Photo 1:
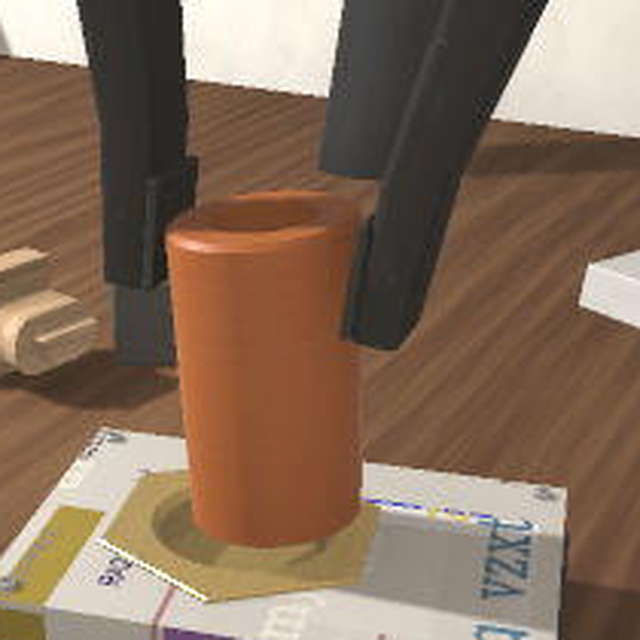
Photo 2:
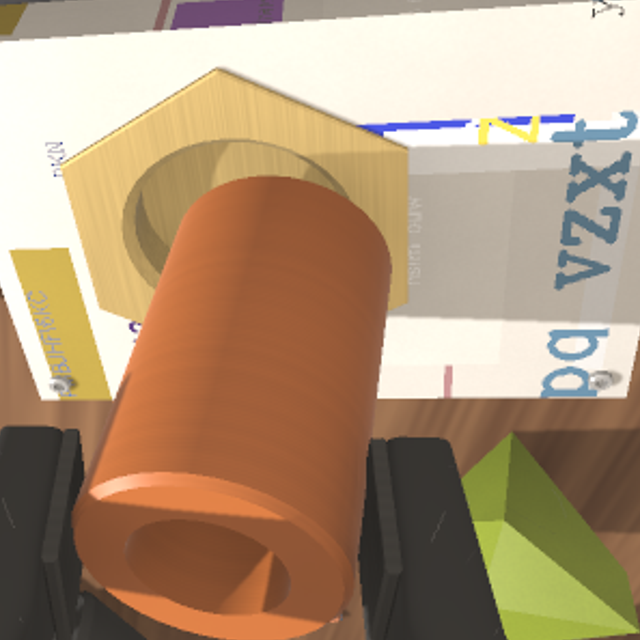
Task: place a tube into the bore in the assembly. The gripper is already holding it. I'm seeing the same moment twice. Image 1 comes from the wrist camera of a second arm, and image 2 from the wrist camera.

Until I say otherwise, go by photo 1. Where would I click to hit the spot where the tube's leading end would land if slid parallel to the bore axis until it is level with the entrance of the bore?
(275, 529)

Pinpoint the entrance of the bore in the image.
(243, 522)

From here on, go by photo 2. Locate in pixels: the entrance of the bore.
(239, 238)

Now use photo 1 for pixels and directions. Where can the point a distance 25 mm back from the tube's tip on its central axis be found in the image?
(271, 395)

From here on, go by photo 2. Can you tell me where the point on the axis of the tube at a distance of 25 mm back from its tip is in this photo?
(255, 371)

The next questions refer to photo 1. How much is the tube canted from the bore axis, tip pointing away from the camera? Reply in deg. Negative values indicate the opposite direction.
-1

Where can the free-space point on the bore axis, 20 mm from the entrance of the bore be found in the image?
(248, 438)

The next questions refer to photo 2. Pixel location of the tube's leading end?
(281, 263)

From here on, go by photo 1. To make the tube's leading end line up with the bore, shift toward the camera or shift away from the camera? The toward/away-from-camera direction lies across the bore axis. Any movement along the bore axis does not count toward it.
away

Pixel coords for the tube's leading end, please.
(276, 506)

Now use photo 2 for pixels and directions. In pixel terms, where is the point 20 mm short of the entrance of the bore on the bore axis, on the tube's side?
(229, 317)

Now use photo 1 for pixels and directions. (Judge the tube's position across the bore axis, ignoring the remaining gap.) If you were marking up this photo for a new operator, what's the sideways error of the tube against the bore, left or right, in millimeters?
Right, 7.2 mm

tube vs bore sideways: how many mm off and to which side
7.2 mm, right

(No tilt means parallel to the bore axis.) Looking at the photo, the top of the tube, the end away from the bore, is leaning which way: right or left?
left

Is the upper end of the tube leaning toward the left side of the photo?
Yes

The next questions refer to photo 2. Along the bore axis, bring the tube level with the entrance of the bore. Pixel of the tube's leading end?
(283, 242)

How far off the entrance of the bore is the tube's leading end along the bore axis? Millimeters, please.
5.6 mm
